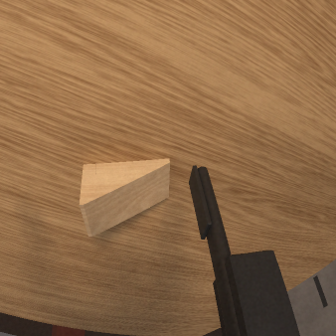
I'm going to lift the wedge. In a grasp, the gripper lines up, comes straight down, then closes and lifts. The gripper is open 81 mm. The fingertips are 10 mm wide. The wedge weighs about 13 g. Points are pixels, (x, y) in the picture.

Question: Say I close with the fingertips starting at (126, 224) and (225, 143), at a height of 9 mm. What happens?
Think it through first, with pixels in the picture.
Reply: Way in: clear.
The fingers overlap it by 4 mm from their tips.
They only catch its edge, so the first finger pushes it aside.
Answer: A finger catches its edge, and pushes it aside.
